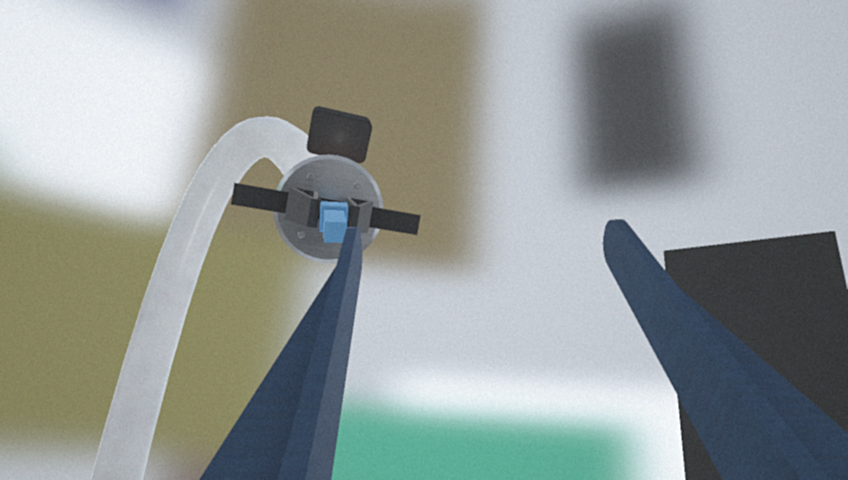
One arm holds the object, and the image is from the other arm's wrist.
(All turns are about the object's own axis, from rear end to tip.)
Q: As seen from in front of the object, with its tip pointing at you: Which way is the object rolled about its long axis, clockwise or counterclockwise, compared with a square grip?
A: Counterclockwise
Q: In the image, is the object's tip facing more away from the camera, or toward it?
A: Toward
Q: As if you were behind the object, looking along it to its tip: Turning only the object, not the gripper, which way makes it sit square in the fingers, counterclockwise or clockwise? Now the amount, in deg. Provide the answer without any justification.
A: Counterclockwise, 7°
